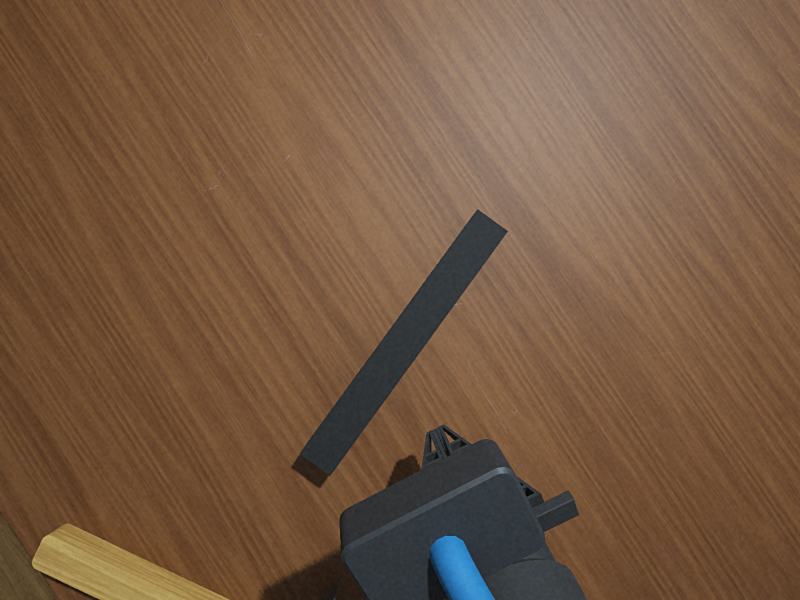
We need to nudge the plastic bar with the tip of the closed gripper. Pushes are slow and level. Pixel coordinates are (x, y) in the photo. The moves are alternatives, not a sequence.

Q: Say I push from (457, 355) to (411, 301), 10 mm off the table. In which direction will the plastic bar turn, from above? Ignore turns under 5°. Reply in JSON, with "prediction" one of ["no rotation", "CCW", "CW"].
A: {"prediction": "CCW"}

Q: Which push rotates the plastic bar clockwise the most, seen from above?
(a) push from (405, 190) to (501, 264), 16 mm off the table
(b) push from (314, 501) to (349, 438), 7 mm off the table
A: (a)

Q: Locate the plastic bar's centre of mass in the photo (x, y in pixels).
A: (404, 340)
